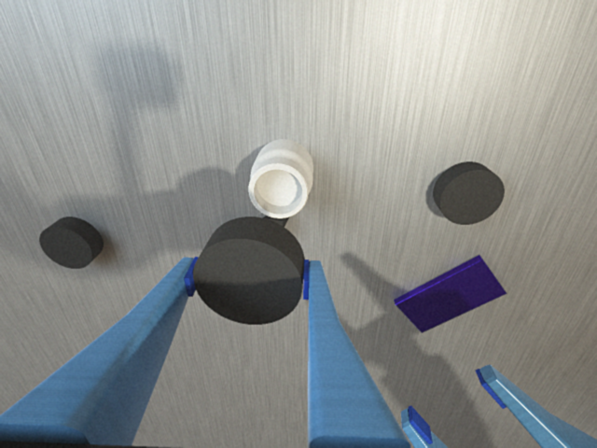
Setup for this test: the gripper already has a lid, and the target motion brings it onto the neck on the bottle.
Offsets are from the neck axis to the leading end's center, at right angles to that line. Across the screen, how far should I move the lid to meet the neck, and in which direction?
2.5 mm to the right

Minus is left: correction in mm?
2.5 mm

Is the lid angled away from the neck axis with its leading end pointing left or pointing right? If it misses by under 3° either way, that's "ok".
ok

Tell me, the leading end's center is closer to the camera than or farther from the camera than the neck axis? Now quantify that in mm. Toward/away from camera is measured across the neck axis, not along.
closer, 0.6 mm
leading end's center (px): [255, 259]
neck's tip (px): [278, 192]
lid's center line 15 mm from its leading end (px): [249, 278]
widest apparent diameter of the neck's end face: 58 px
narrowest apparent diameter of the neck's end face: 52 px
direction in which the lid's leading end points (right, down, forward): [0.08, -0.49, 0.87]
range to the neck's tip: 23.4 cm
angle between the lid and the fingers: 3.1°
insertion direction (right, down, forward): [0.05, -0.51, 0.86]
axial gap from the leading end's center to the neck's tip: 82.3 mm
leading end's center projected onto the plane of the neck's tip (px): [275, 191]
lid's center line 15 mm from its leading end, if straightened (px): [250, 279]
